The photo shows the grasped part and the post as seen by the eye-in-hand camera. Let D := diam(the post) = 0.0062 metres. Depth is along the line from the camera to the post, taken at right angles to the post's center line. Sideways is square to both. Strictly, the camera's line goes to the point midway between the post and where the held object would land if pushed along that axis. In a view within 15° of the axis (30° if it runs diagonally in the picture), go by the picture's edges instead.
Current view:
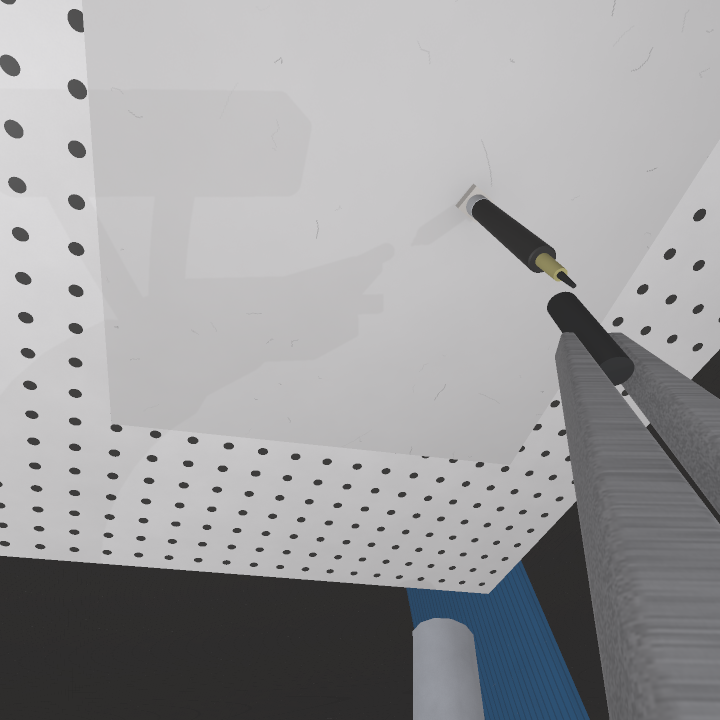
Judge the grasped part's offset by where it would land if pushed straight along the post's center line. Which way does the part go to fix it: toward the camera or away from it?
Away from the camera, 7.9 mm.
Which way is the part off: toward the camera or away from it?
Toward the camera, 7.9 mm.
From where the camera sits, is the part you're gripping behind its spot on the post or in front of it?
In front
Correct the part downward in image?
No
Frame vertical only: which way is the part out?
Toward the bottom
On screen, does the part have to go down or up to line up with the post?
Up
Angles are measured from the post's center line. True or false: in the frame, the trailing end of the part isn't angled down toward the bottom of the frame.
False
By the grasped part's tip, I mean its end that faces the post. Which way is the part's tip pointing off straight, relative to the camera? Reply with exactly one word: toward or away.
away
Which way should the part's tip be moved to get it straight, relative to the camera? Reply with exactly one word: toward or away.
toward
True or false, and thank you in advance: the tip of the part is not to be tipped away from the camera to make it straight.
True
